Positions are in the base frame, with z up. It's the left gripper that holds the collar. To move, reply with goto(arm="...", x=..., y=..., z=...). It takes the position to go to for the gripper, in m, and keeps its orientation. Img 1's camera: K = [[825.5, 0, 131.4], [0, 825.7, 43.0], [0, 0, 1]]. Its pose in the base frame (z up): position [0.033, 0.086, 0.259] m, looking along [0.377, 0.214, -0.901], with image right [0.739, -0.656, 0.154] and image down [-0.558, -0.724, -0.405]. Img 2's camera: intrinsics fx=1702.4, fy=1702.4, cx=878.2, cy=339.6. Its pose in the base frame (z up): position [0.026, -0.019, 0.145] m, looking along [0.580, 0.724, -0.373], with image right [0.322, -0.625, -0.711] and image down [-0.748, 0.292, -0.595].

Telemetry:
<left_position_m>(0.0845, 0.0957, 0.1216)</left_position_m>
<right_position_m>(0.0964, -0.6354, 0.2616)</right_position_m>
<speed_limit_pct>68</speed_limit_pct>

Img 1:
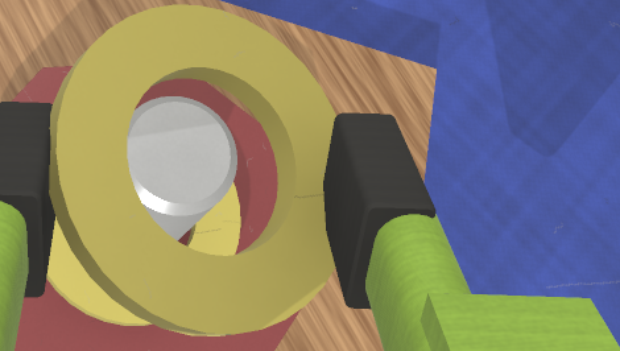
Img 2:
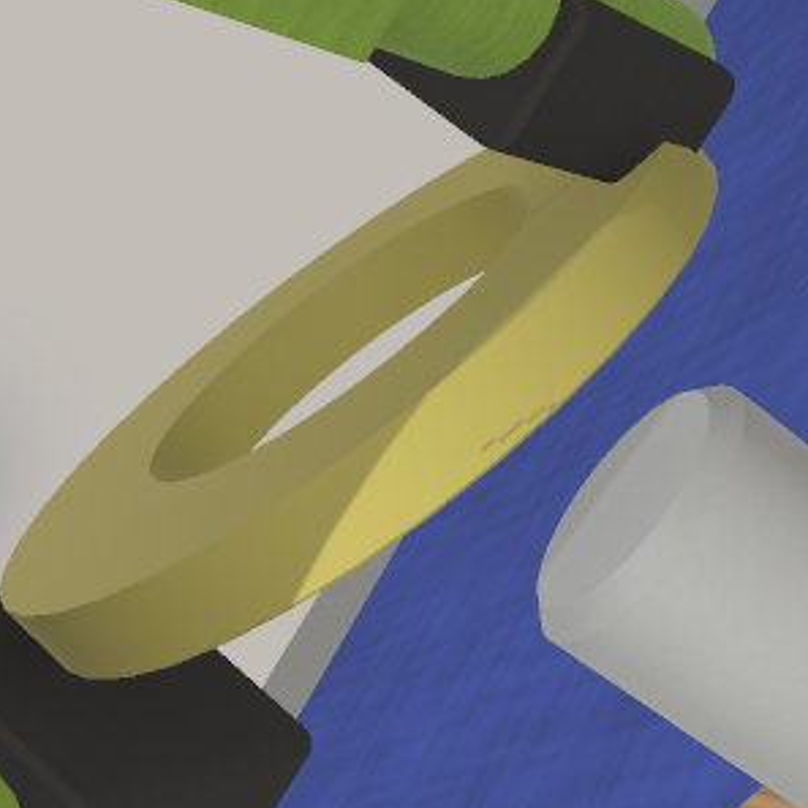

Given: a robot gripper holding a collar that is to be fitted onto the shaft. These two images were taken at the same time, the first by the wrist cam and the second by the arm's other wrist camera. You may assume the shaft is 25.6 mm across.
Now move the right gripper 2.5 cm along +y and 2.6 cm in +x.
goto(arm="right", x=0.1224, y=-0.6104, z=0.2616)
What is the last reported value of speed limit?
68%
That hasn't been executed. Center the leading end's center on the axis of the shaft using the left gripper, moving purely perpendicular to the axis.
goto(arm="left", x=0.0916, y=0.1017, z=0.1216)
